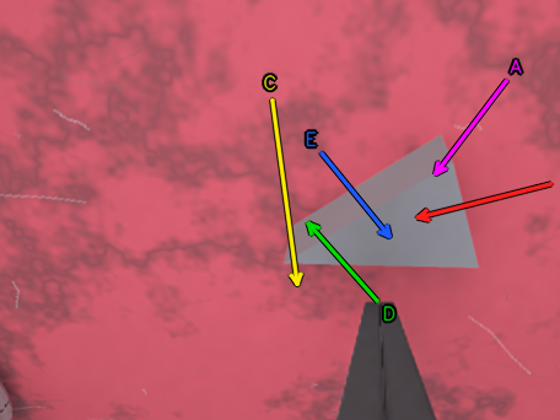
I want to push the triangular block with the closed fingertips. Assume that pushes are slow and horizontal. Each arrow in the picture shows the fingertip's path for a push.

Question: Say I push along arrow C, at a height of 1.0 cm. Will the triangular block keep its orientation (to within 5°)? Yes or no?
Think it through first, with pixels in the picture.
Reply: The push goes from (272, 100) to (297, 284).
In the picture, it goes mostly down.
The center of mass is at (400, 214).
The push's line passes left of the center of mass.
Pushing down, left of the center of mass, turns it counterclockwise.
Answer: No
